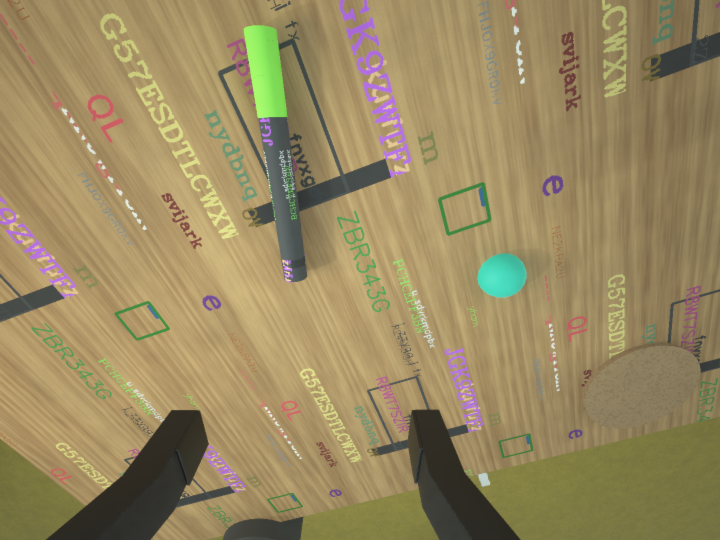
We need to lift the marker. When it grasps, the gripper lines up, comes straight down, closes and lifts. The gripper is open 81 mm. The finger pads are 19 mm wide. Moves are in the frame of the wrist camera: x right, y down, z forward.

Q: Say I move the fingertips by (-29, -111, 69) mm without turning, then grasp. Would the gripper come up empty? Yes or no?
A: No

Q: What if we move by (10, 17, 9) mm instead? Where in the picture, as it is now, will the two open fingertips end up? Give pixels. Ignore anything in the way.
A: (238, 455) and (428, 454)

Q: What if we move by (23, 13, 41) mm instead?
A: (288, 411) and (439, 411)

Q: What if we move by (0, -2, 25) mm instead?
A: (232, 396) and (400, 396)

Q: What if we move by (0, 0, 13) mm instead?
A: (219, 412) and (404, 411)
